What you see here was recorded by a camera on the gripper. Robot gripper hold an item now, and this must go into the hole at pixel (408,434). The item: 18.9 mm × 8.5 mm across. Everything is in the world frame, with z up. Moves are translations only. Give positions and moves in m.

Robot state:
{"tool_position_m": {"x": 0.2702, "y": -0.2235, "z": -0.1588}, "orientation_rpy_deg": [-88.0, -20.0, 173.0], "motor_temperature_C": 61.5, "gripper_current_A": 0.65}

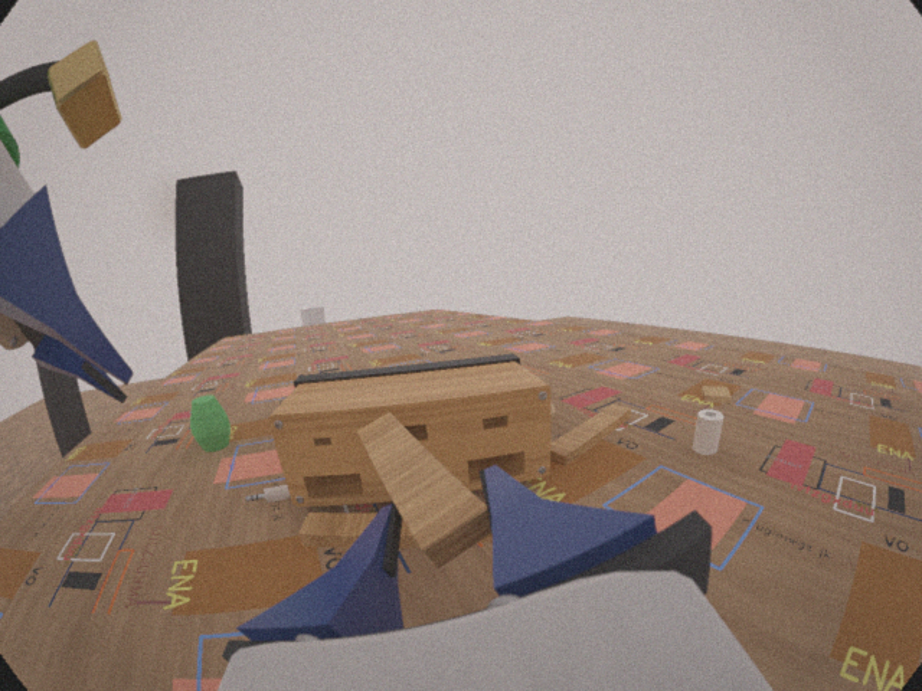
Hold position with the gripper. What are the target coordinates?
{"x": 0.2702, "y": -0.2235, "z": -0.1588}
